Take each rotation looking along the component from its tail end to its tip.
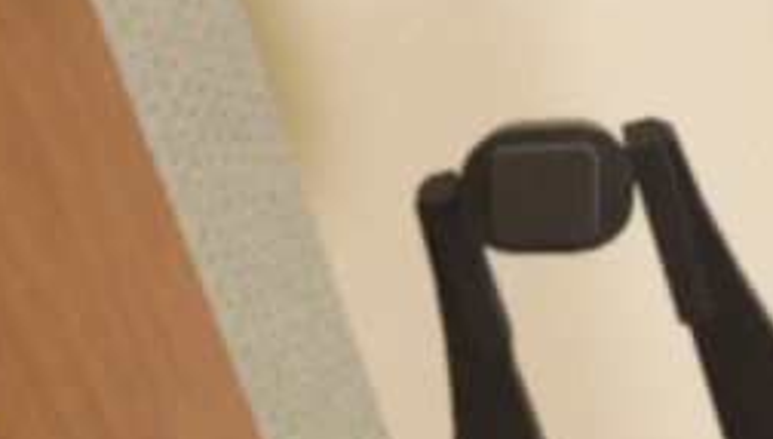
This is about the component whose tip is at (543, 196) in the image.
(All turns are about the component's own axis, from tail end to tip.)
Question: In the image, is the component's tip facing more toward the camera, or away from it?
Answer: toward

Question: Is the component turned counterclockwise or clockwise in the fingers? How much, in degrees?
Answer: counterclockwise, 14°

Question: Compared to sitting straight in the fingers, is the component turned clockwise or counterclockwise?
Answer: counterclockwise
